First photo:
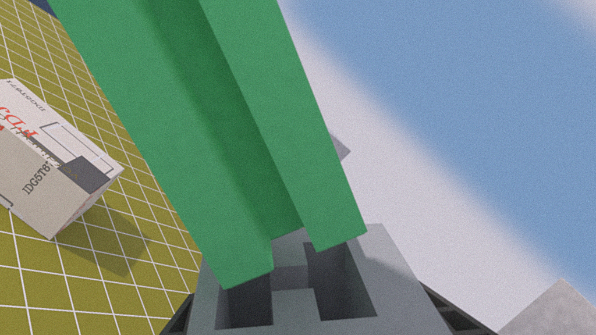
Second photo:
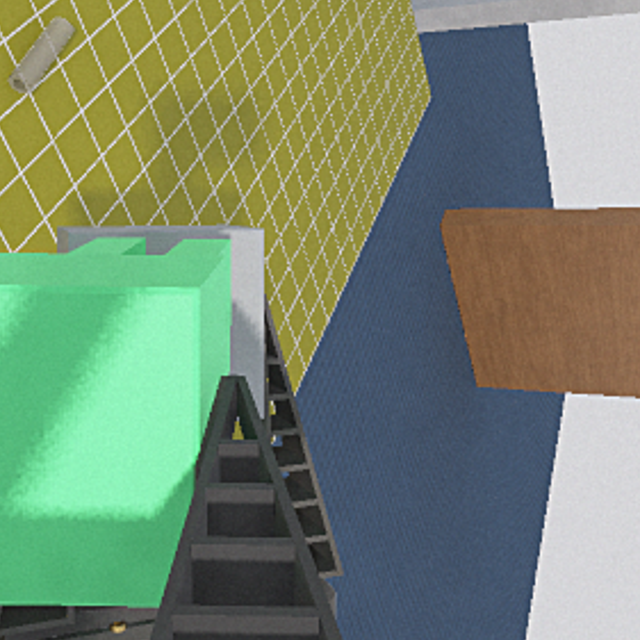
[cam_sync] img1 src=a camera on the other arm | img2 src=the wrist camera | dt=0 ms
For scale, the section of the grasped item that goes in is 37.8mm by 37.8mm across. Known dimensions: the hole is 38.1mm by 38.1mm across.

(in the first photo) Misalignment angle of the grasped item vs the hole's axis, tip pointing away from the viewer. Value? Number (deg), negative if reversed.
7
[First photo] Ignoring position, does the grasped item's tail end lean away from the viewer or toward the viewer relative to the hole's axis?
toward
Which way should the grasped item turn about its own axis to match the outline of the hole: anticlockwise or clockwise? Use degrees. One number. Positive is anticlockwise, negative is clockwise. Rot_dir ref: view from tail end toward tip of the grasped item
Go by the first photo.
0
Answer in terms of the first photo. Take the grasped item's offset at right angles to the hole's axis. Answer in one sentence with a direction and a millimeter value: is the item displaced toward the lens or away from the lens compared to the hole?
It is displaced 8.8 mm away from the lens.
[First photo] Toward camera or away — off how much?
8.8 mm away from the camera.
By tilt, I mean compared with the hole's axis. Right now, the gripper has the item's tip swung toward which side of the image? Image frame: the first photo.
Right
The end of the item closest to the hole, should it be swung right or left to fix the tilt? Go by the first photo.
It should be swung left.
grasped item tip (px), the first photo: x=289, y=224
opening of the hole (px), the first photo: x=290, y=277
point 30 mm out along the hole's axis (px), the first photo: x=287, y=173
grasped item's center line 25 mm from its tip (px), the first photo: x=252, y=149
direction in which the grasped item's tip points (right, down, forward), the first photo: [0.37, 0.83, 0.41]
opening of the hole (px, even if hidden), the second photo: x=155, y=327
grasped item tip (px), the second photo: x=165, y=303
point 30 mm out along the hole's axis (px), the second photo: x=176, y=343
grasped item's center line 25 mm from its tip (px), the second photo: x=148, y=322
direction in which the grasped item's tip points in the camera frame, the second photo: [0.01, -0.08, 1.00]
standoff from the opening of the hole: 11.7 mm
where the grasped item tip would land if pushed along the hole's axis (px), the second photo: x=158, y=298
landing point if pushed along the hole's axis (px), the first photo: x=290, y=260
